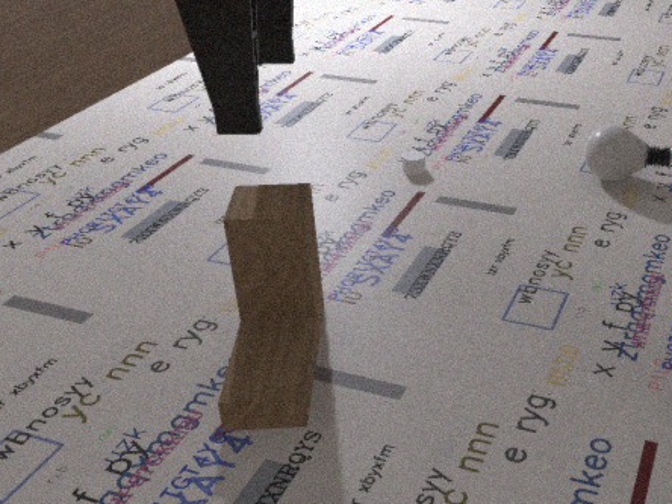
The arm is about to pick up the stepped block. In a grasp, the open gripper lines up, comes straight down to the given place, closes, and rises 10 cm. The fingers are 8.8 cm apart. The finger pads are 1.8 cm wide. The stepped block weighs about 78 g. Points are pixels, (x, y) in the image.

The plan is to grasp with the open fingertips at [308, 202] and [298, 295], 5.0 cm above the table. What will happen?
It's held firmly, and lifts cleanly.
